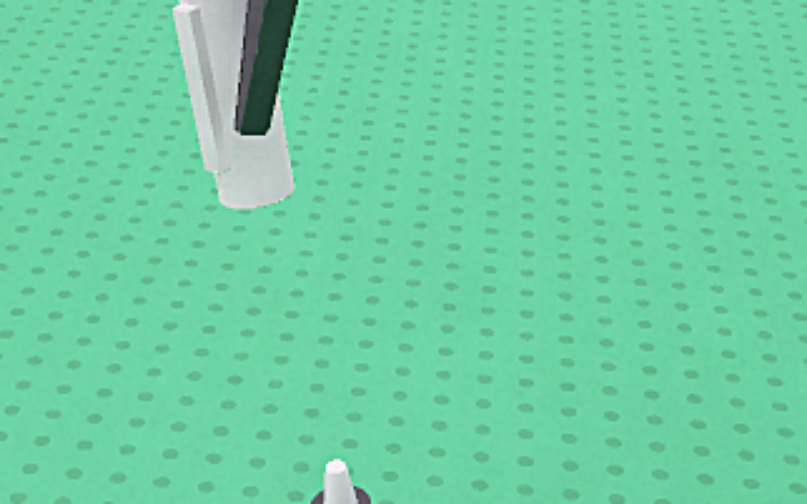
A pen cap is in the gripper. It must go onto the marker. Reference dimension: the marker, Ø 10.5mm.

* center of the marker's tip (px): [335, 466]
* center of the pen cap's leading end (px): [257, 194]
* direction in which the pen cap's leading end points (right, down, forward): [0.17, 0.83, 0.53]
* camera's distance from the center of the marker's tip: 21.6 cm
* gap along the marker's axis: 7.7 mm
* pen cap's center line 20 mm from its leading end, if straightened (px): [242, 96]
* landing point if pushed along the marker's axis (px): [262, 229]
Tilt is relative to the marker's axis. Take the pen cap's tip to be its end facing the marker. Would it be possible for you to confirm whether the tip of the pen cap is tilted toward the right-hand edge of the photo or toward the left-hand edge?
It is tilted toward the right-hand edge.
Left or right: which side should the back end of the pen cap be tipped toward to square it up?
Right
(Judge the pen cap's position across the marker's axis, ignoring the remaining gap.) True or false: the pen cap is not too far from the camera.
False
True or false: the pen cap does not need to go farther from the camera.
True
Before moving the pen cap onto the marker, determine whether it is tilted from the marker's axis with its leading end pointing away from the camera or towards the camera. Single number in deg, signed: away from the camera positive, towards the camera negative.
-6
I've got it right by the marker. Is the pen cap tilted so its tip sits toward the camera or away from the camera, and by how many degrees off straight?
Tip toward the camera, 6°
